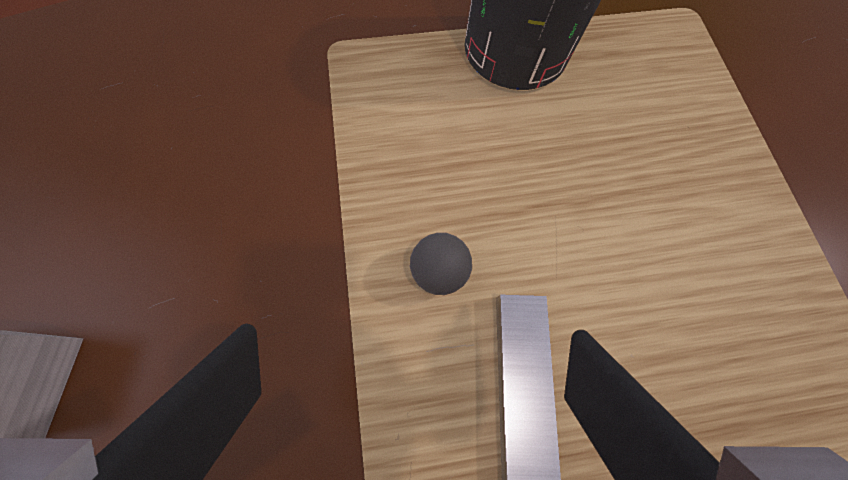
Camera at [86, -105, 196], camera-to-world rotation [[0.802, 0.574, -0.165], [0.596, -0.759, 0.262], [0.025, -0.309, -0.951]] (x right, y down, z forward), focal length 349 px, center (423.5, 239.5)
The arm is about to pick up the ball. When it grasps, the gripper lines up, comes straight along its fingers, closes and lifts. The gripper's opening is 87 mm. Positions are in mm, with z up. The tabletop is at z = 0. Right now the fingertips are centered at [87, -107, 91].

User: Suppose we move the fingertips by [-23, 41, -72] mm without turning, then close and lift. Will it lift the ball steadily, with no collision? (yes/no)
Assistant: yes
